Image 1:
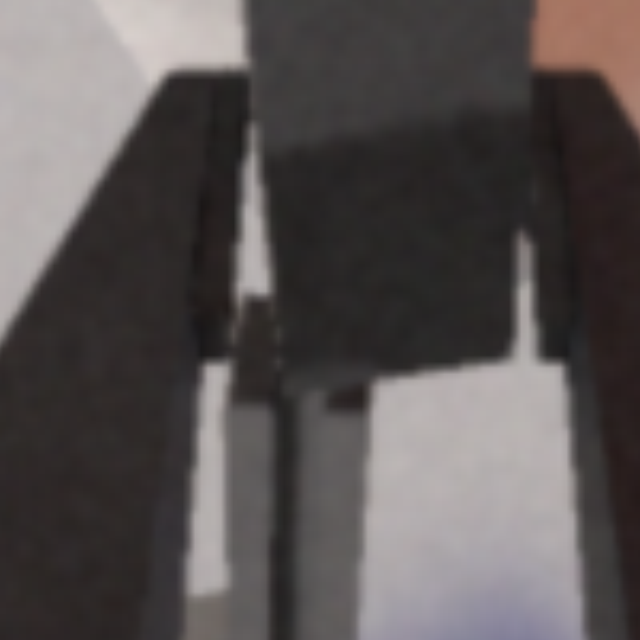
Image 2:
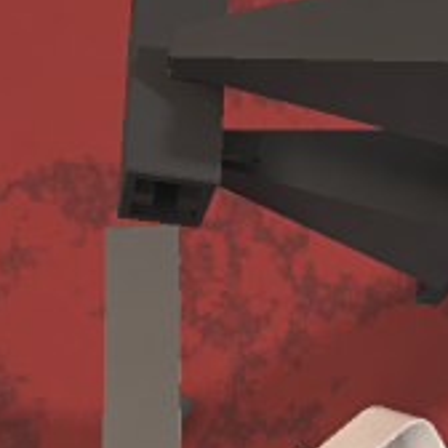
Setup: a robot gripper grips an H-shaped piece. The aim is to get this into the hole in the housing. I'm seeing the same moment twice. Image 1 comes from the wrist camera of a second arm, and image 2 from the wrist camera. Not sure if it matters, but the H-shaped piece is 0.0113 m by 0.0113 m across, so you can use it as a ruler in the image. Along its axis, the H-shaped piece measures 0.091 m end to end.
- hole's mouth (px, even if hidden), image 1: (381, 287)
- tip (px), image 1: (303, 350)
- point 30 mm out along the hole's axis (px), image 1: (388, 514)
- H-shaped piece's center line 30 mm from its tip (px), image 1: (298, 571)
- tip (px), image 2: (144, 244)
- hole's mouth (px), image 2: (165, 201)
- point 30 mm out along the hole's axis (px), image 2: (156, 366)
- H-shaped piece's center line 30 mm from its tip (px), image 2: (144, 421)
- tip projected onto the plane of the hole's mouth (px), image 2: (148, 180)
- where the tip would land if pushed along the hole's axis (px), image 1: (295, 255)
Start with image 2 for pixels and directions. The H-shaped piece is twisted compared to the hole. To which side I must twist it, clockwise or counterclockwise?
Clockwise
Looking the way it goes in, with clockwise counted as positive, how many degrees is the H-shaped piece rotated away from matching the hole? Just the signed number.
-12
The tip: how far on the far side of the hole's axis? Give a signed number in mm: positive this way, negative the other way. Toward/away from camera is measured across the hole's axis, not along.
-6.2
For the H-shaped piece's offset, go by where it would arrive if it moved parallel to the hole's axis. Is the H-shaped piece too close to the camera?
Yes.
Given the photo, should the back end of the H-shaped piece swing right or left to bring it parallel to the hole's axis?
left
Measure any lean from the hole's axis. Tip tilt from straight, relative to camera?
4° away from the camera.
